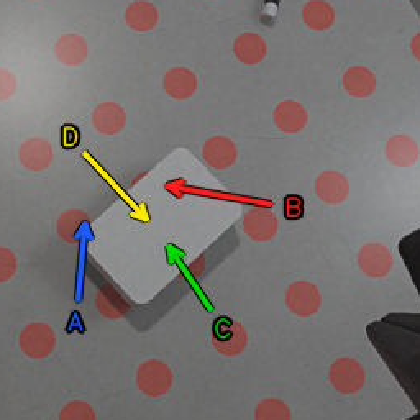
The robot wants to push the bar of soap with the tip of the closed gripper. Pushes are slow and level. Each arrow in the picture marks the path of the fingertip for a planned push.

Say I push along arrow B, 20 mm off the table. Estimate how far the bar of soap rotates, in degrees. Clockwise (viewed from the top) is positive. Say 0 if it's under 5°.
-26
